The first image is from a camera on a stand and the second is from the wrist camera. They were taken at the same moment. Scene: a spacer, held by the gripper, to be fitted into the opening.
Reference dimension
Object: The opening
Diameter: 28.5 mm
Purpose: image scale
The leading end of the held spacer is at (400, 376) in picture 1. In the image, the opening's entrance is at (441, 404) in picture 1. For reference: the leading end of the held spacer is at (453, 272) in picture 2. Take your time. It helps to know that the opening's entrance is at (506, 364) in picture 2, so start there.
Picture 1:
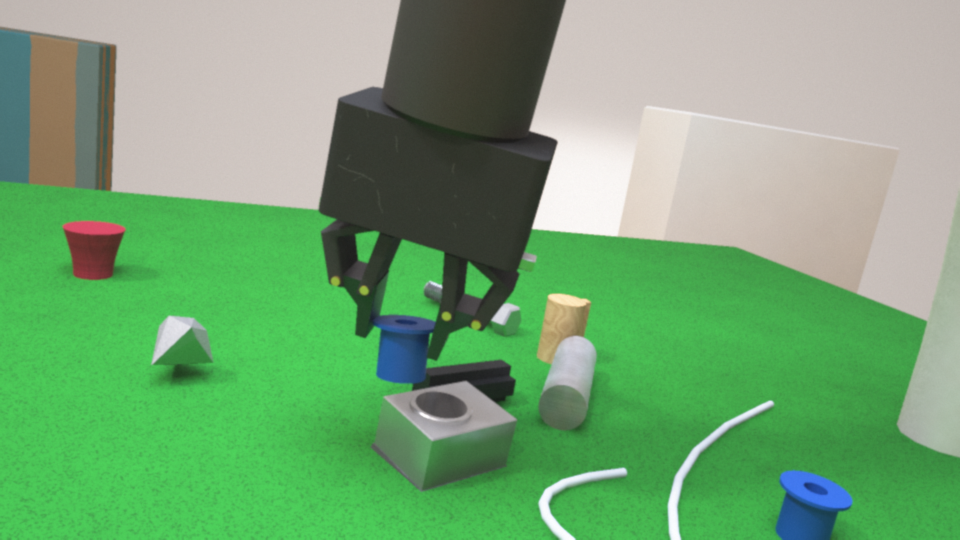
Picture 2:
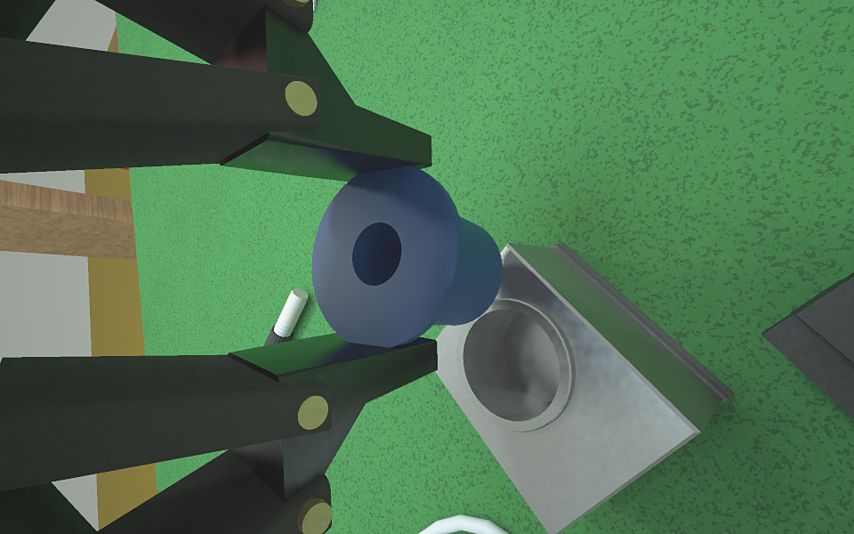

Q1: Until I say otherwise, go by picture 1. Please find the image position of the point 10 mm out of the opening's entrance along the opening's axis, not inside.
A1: (445, 388)
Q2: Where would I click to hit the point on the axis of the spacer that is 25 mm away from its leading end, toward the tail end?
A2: (405, 329)
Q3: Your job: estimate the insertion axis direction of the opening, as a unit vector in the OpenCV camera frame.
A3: [-0.20, 0.93, 0.29]
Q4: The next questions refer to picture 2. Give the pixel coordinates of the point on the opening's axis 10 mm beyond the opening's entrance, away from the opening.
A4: (484, 371)
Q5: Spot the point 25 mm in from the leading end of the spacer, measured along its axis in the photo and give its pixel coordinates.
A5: (389, 257)
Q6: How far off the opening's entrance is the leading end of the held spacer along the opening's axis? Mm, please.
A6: 13.8 mm
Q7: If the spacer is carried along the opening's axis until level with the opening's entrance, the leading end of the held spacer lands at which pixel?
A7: (485, 272)
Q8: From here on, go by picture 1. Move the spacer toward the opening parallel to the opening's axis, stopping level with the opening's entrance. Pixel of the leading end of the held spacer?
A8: (396, 399)
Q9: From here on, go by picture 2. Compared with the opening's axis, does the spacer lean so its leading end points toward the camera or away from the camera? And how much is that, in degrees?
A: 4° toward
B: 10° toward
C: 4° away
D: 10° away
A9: D
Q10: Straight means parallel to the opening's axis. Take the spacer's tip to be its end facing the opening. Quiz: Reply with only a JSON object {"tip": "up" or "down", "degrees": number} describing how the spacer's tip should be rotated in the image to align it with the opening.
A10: {"tip": "up", "degrees": 5}
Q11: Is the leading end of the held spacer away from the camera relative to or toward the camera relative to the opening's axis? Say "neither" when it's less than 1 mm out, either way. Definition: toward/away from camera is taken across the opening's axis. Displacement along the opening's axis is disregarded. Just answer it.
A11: away
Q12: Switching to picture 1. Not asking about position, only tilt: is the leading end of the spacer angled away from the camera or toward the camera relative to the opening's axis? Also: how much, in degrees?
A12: toward, 10°
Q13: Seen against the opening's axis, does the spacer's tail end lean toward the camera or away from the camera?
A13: away
